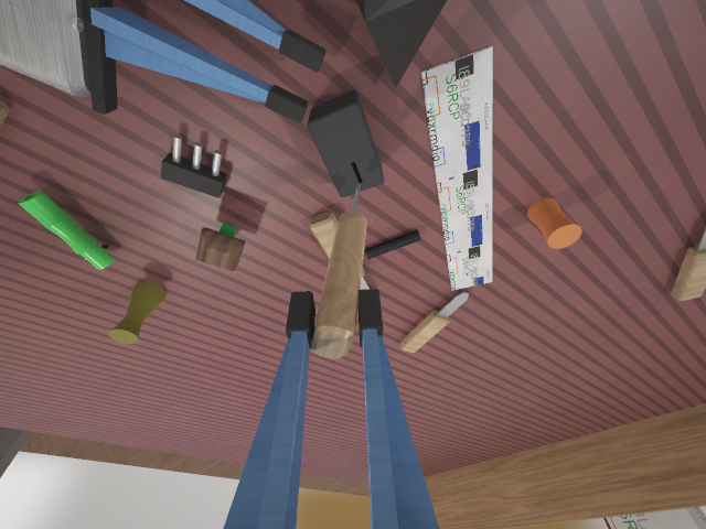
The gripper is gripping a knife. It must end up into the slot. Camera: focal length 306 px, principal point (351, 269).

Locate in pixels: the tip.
(357, 187)
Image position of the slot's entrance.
(356, 172)
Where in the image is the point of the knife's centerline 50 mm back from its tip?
(348, 240)
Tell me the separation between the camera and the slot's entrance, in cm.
19.8 cm
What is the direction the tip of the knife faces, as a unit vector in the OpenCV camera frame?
[0.10, -0.71, 0.69]
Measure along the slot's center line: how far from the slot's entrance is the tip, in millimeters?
9.9 mm
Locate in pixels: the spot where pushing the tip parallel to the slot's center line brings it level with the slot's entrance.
(357, 178)
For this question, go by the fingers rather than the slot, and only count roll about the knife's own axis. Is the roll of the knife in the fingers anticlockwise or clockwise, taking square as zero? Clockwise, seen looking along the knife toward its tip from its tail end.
clockwise
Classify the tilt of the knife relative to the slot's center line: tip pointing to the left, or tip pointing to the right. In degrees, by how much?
right, 7°
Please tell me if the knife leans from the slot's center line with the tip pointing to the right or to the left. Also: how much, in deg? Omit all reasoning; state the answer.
right, 7°
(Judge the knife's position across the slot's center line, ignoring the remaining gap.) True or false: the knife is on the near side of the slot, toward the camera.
False
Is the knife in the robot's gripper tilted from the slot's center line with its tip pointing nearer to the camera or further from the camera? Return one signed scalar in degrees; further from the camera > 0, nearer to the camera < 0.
-1
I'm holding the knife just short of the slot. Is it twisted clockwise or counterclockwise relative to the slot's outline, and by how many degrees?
Clockwise, 36 degrees.
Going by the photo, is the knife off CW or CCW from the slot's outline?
It's off 36° CW.
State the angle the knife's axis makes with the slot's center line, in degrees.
7°
